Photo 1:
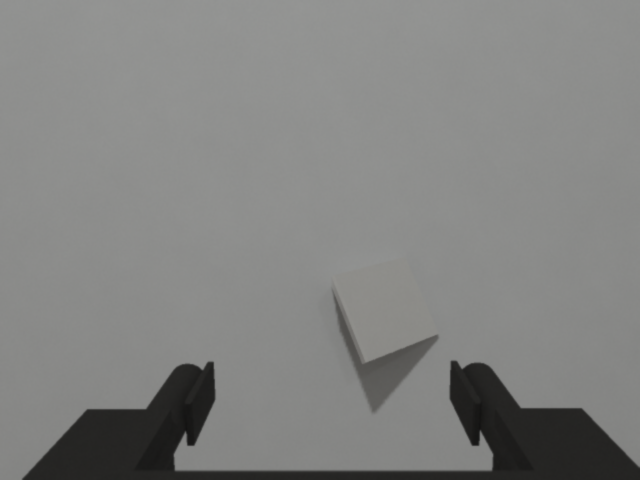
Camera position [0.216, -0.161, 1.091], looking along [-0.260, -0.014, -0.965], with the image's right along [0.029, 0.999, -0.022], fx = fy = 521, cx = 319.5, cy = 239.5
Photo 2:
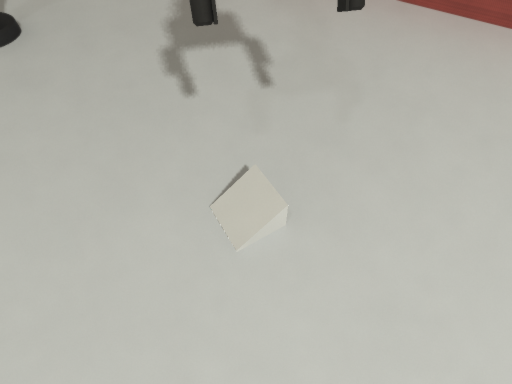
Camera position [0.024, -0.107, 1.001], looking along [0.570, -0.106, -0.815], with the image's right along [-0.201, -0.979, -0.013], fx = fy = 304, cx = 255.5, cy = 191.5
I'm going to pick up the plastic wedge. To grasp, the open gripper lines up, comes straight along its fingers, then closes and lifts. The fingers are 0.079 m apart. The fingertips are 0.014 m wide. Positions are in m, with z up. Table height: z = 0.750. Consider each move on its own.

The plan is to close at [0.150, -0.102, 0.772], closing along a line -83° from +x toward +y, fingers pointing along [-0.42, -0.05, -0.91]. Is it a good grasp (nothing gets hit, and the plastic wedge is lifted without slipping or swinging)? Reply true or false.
false

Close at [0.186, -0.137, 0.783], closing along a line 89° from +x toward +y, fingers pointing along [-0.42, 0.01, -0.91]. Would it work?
No.
